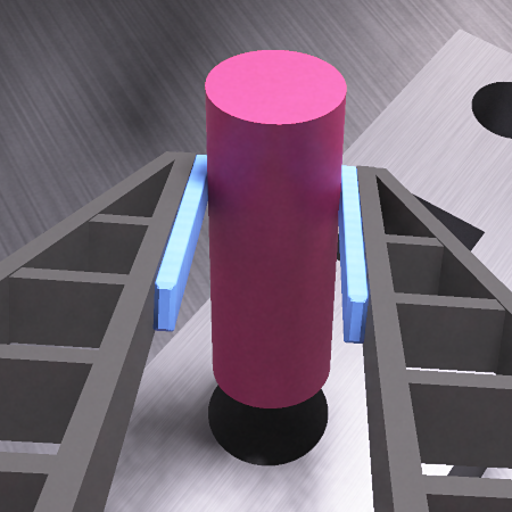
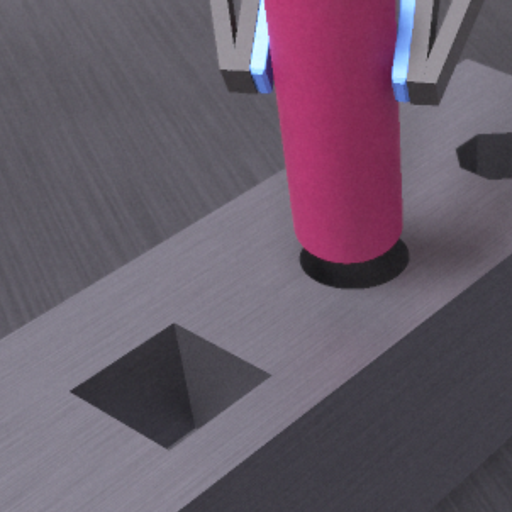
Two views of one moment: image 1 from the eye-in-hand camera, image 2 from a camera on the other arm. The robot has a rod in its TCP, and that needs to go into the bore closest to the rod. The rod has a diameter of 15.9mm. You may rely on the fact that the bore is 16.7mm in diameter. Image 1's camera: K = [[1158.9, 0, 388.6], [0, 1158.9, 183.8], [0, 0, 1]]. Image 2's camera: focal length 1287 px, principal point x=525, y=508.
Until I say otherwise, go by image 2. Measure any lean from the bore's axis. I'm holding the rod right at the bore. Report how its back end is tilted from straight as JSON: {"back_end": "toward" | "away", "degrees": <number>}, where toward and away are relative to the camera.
{"back_end": "toward", "degrees": 12}
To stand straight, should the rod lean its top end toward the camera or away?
away
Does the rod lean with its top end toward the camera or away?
toward
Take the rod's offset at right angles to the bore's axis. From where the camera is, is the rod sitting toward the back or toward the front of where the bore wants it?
front
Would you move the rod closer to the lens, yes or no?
No
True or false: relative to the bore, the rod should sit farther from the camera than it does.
True
